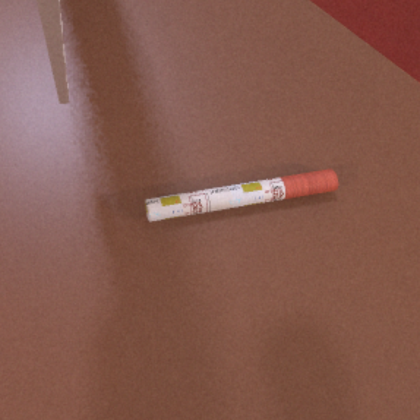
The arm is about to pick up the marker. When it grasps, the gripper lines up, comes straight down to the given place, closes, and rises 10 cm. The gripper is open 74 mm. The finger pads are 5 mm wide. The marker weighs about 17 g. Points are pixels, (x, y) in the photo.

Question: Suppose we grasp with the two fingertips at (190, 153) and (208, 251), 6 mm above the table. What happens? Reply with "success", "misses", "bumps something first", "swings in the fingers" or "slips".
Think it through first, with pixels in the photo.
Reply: Way in: clear.
The fingers overlap it by 10 mm from their tips.
Width at the pads: 15 mm
Once gripped, the pads press on it head-on.
Weight: about 17 g
Center of mass: (241, 194), 31 mm horizontally from the middle of where it's gripped
The pads can hold that.
Answer: success
